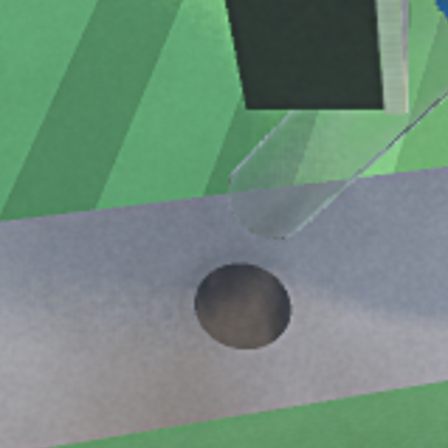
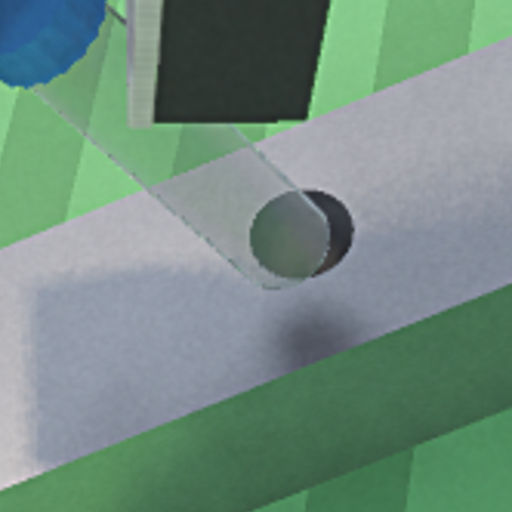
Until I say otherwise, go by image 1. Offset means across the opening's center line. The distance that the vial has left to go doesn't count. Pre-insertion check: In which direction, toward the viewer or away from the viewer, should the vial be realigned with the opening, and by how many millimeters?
Toward the viewer, 8.3 mm
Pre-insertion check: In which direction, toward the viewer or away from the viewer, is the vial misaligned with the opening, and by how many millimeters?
Away from the viewer, 8.3 mm
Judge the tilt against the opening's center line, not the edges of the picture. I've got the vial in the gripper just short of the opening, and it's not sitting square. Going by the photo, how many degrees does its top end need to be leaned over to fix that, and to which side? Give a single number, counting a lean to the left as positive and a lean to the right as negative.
18.4°
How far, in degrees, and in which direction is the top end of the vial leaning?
18.4° to the right
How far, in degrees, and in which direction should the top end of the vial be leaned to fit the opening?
18.4° to the left
